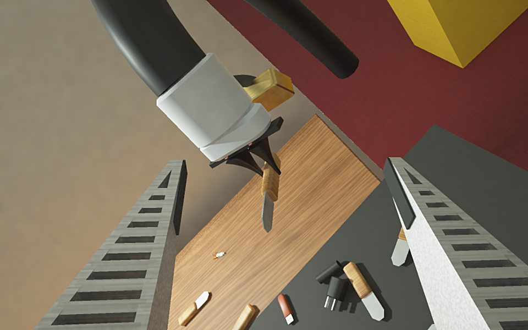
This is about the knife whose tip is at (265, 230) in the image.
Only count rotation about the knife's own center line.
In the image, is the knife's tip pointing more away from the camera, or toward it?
toward
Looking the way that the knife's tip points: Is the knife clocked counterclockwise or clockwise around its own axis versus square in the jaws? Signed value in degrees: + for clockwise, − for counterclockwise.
-17
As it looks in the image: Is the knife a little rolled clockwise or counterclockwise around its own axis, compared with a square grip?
clockwise
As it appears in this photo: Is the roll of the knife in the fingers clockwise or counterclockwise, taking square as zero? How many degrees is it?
clockwise, 17°
